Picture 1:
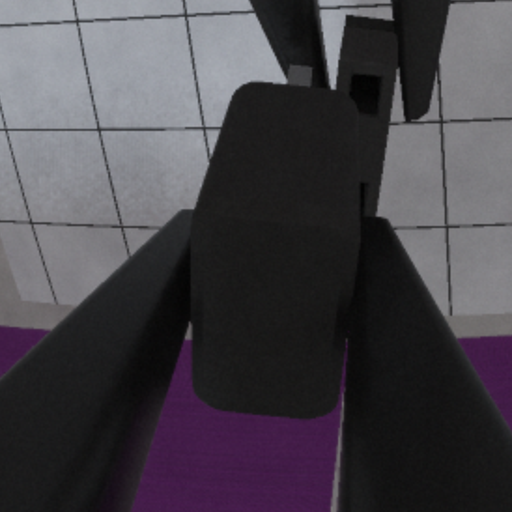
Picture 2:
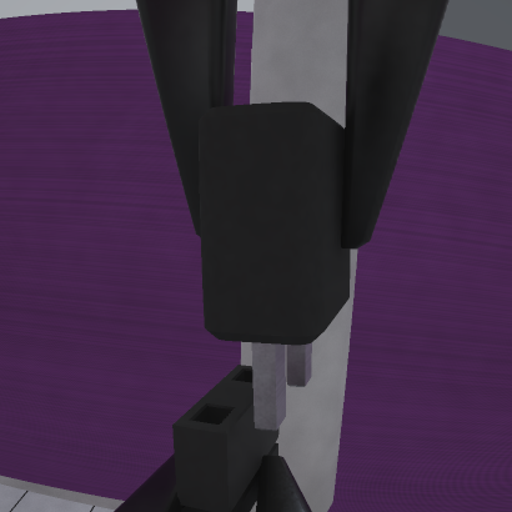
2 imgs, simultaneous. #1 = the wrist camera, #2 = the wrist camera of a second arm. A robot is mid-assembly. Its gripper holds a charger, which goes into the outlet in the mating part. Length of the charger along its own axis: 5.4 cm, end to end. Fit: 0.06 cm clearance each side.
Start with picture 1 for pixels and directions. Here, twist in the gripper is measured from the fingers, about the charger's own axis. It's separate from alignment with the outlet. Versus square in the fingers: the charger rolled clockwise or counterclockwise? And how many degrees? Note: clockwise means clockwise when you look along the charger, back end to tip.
6° clockwise

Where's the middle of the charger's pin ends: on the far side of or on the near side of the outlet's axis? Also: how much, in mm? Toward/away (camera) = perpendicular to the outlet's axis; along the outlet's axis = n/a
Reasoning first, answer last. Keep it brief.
Picture 1: tip at (294, 135), outlet at (357, 149)
Picture 2: tip at (286, 401), outlet at (232, 392)
Let g be the gap along the axis, d the offset away from picture 1's camera, and s the offset to the right in picture 1
s ≈ -11.8 mm
In picture 1 it looks -1.5 mm out along the axis: 0.47 g + 0.88 d + 0.08 s = -1.5
In picture 2 it looks -1.8 mm out along the axis: 0.93 g + 0.35 d + 0.15 s = -1.8
Solving: g = 0.3 mm, d = -0.8 mm
Answer: 0.8 mm to the near side

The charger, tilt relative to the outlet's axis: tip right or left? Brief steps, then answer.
Tip at (294, 135)
50 mm back along its center line: (270, 309)
If it were straight, that would be at (255, 307)
The difference has a component of 15.9 px right
At about 7.72 px/mm, that's 15.9 / 7.72 = 2.1 mm
Its back end leans asin(2.1 / 50) = 2° that way, so its tip points left
Answer: Left
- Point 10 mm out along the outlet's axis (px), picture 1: (355, 175)
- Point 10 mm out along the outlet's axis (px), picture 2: (232, 346)
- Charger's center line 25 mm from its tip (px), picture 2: (285, 275)
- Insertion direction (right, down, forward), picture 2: [-0.03, 0.97, 0.25]
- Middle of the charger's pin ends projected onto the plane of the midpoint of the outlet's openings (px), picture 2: (286, 402)
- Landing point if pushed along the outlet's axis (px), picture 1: (295, 135)
